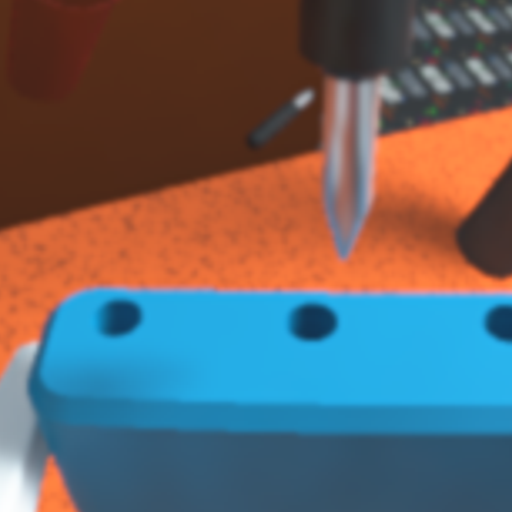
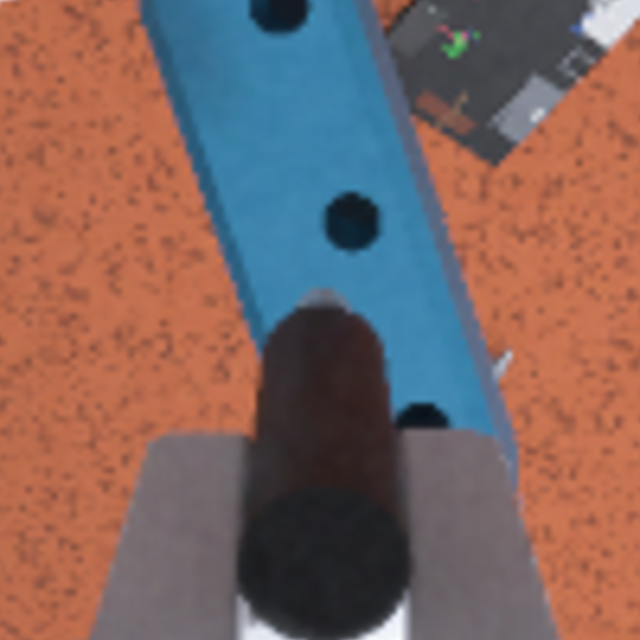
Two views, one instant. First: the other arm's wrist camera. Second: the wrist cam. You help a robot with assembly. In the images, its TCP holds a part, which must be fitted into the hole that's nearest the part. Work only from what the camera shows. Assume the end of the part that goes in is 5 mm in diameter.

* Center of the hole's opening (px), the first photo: (311, 321)
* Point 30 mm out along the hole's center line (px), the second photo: (326, 290)
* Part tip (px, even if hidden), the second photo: (323, 294)
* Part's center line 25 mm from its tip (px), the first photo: (355, 35)

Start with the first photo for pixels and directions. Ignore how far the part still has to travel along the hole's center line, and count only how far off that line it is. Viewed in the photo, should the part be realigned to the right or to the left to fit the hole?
Left

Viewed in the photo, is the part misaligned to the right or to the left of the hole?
Right
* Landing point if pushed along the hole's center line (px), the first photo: (342, 342)
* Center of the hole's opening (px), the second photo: (351, 222)
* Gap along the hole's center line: 13.1 mm
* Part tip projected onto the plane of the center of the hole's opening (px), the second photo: (334, 264)

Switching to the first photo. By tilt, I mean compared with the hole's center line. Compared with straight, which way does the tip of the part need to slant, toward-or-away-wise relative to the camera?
Away from the camera
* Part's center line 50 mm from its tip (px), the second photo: (323, 471)
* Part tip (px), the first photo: (343, 257)

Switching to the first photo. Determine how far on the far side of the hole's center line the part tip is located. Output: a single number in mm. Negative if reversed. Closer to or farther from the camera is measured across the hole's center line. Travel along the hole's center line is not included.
-3.2

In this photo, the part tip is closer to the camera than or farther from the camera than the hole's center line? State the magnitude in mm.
Closer, 3.2 mm

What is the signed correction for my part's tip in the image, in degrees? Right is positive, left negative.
2°

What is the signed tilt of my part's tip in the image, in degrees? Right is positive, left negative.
-2°
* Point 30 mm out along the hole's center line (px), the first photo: (306, 104)
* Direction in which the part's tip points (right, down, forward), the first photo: [-0.04, 0.79, 0.61]

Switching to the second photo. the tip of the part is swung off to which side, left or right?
left

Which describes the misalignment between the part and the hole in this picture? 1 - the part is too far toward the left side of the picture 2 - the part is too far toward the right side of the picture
1
